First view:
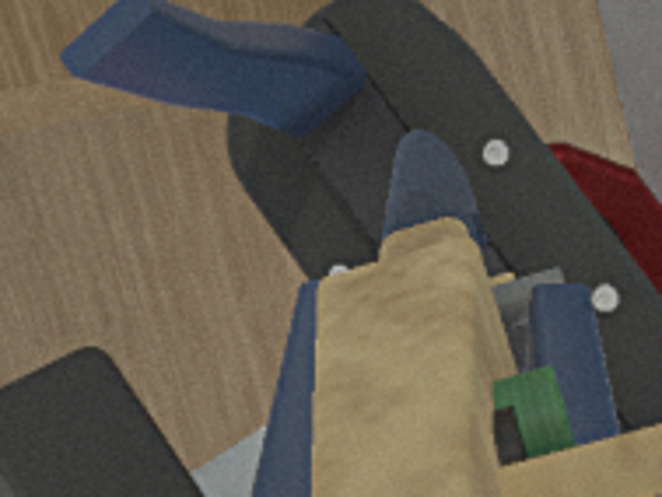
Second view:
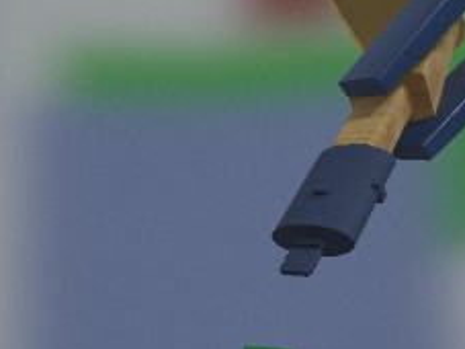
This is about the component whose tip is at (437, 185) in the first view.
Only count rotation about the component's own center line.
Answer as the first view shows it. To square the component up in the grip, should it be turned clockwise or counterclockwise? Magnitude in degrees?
17.7° clockwise
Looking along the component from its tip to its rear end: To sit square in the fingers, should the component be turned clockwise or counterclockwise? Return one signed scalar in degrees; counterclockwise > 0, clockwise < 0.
17.7
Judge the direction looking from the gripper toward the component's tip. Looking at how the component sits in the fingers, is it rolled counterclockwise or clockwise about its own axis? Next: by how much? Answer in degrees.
17.7° counterclockwise
